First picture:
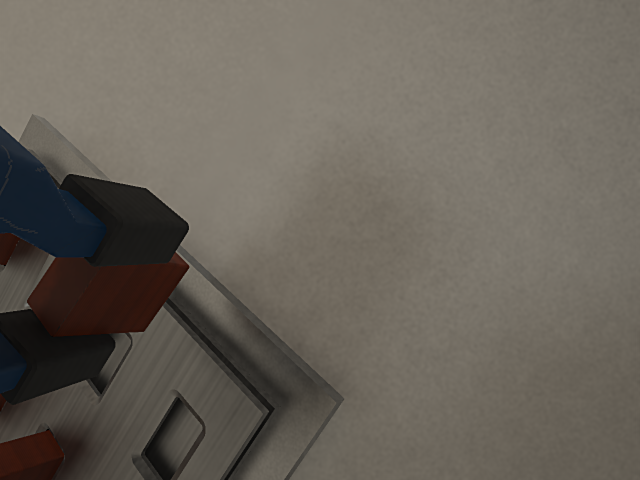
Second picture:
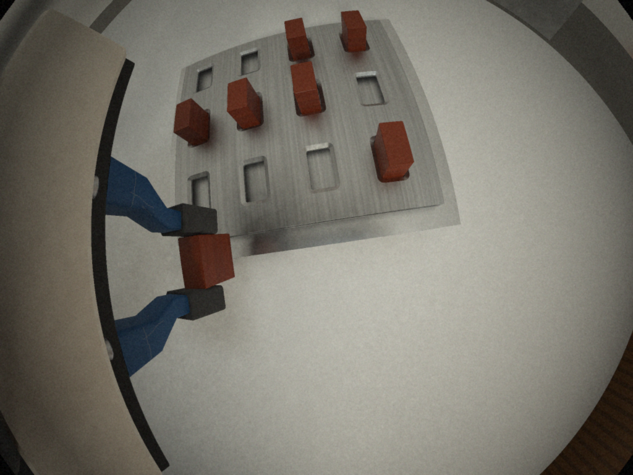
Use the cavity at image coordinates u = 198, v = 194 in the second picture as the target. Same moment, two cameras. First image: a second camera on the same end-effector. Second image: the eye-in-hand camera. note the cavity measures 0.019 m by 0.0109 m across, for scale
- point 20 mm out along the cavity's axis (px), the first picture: [88, 474]
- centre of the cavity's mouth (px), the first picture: [167, 443]
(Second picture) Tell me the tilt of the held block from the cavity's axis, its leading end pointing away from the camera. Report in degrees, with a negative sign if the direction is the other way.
-1.2
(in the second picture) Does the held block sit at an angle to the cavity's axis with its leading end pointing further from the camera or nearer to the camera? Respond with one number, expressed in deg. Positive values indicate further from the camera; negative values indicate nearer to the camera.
-1.2
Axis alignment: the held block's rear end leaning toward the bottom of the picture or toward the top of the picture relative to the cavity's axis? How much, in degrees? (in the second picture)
down, 4.8°
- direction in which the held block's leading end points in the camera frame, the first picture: [0.35, 0.16, 0.92]
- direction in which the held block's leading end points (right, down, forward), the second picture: [0.16, -0.04, 0.99]
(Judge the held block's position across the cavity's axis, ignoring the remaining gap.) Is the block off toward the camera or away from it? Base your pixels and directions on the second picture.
toward
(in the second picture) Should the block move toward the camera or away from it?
away
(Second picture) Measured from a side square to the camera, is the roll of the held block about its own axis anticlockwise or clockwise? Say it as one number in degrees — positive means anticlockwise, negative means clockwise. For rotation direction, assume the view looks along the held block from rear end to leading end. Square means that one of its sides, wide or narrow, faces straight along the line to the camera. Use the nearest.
-5.7
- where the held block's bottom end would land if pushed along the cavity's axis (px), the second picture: [234, 255]
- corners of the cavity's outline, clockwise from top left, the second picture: [189, 179], [206, 174], [208, 210], [191, 214]
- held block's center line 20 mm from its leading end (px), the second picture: [192, 262]
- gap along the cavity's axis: 11.5 mm
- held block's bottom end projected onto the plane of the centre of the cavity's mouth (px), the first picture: [191, 287]
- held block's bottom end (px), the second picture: [222, 256]
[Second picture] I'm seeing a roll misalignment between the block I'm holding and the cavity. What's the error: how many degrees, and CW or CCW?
2.4° CW
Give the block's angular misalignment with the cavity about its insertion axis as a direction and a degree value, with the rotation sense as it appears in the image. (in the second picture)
clockwise 2.4 deg
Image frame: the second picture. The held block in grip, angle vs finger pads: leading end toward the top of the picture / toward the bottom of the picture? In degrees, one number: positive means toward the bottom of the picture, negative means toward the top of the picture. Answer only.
-4.3
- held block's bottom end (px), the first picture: [153, 285]
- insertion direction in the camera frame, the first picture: [0.43, 0.12, 0.90]
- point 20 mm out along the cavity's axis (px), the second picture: [173, 185]
